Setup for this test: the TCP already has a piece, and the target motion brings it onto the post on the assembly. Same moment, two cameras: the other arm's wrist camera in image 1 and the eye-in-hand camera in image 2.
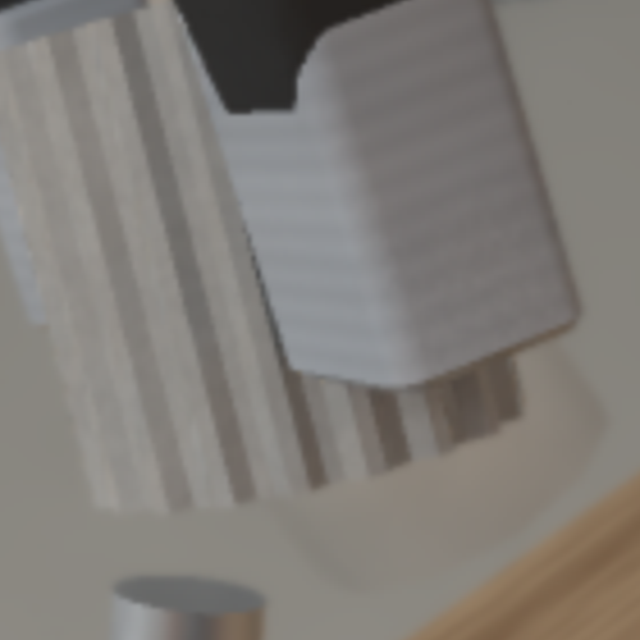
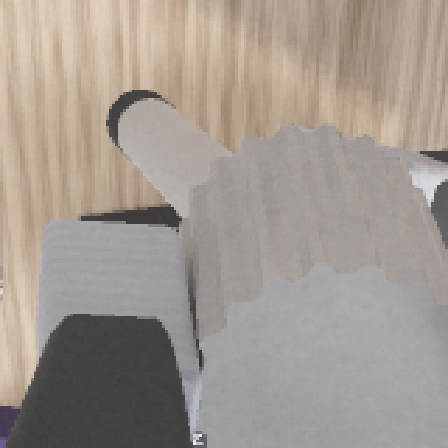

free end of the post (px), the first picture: (189, 593)
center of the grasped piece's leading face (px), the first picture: (304, 454)
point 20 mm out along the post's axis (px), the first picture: (222, 115)
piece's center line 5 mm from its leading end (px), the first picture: (277, 346)
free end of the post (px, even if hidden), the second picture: (353, 322)
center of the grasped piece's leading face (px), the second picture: (304, 236)
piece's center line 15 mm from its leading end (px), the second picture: (328, 344)
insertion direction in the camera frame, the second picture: [-0.09, -0.09, 0.99]
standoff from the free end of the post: 4.7 mm
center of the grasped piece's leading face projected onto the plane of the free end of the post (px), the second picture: (287, 222)
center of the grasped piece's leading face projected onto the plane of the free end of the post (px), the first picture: (296, 555)
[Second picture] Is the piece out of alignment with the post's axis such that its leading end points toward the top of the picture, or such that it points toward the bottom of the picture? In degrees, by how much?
15° up
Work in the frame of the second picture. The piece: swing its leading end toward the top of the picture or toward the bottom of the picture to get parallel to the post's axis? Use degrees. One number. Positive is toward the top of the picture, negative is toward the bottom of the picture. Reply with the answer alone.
-15
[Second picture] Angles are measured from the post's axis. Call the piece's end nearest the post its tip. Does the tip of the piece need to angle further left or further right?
Further left
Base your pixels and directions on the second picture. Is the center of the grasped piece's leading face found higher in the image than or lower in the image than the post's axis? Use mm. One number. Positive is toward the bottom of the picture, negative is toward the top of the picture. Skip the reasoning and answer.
-8.3
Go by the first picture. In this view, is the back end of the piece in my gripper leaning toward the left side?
Yes
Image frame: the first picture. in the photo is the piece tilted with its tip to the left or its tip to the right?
right
